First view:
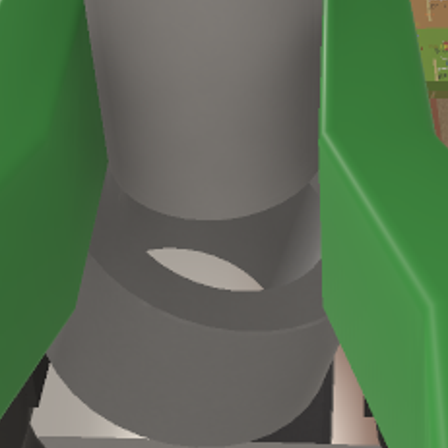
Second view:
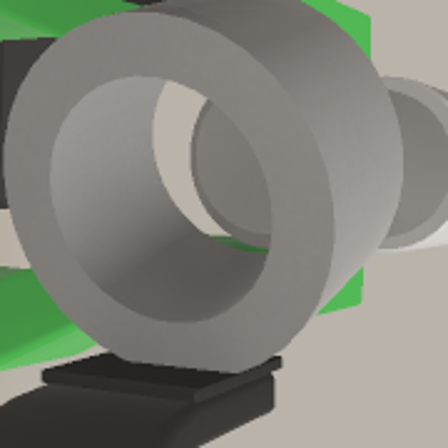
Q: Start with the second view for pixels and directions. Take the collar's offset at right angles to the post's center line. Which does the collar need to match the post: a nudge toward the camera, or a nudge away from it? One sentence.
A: It needs a nudge away from the camera.
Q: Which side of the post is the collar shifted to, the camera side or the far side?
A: The camera side, 2 mm.
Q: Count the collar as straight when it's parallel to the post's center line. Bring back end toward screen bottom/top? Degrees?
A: Toward screen top, 17°
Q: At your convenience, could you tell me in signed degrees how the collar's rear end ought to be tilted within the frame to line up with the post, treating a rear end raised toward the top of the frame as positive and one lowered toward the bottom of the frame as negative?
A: +17°
